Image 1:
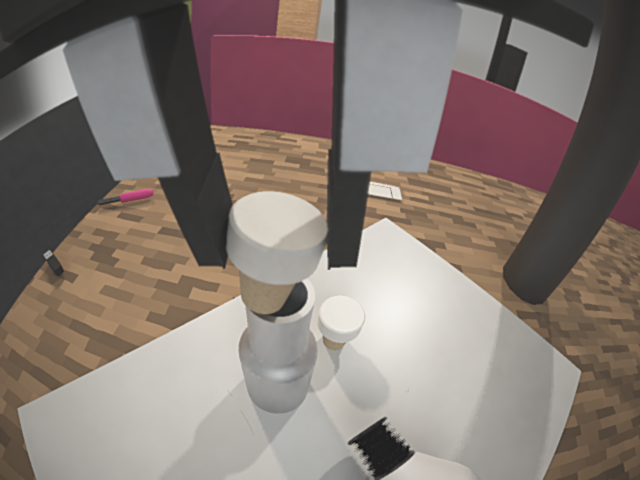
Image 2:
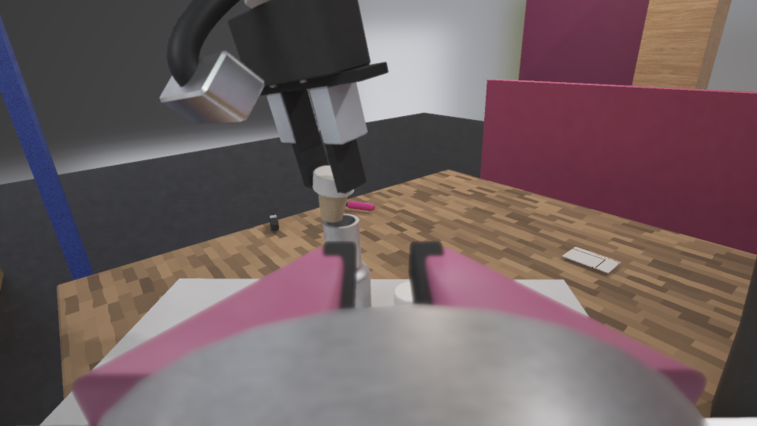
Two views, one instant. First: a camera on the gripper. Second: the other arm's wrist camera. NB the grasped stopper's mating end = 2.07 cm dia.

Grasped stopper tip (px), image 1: x=262, y=295
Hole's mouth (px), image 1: x=279, y=293
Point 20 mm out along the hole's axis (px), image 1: x=281, y=255
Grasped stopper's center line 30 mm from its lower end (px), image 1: x=278, y=231
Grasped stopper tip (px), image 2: x=331, y=217
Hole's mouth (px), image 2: x=341, y=220
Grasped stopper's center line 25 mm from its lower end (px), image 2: x=333, y=185
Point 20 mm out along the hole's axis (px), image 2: x=339, y=195
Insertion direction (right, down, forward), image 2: [0.03, 0.92, 0.39]
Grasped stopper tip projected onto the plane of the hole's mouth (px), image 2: x=331, y=220
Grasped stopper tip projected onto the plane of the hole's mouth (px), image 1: x=262, y=300

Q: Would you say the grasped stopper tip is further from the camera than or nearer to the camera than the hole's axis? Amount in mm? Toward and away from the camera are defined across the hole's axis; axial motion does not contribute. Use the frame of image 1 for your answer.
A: Nearer, 3.2 mm

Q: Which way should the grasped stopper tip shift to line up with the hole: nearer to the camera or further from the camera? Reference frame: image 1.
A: Further

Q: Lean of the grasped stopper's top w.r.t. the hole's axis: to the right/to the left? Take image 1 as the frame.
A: Right

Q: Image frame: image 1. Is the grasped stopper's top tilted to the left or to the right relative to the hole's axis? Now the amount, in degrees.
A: Right, 9.2 degrees

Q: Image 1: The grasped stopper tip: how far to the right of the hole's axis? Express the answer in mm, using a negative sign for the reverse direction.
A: -6.2

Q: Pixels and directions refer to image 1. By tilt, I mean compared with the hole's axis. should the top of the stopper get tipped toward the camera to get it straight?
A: yes

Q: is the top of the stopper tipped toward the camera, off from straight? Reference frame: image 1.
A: no

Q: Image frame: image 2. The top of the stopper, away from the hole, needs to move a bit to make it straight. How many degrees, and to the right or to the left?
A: 7.7° to the left

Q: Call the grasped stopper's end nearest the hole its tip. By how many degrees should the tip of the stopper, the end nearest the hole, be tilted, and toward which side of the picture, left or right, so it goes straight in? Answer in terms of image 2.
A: 7.7° to the right

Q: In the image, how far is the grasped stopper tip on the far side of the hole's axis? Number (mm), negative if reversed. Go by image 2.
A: 2.2

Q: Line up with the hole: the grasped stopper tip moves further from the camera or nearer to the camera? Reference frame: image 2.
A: Nearer
